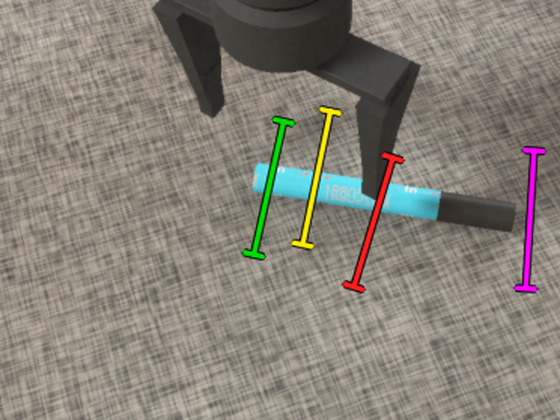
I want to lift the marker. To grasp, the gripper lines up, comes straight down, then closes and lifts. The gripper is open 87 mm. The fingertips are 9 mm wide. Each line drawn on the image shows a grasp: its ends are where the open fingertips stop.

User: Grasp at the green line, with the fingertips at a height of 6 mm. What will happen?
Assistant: It's held firmly, and lifts cleanly.
